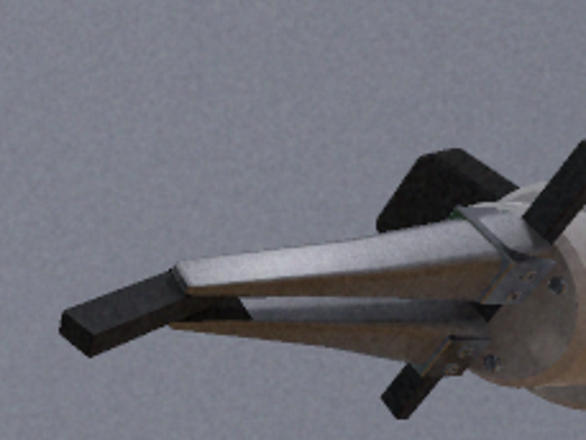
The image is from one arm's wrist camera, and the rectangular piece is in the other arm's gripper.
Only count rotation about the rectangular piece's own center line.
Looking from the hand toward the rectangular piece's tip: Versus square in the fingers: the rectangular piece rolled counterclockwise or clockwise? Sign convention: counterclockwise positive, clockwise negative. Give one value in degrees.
-13
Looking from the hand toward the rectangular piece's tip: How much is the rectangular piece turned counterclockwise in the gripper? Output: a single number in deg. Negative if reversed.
-13
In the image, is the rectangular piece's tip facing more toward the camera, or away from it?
toward
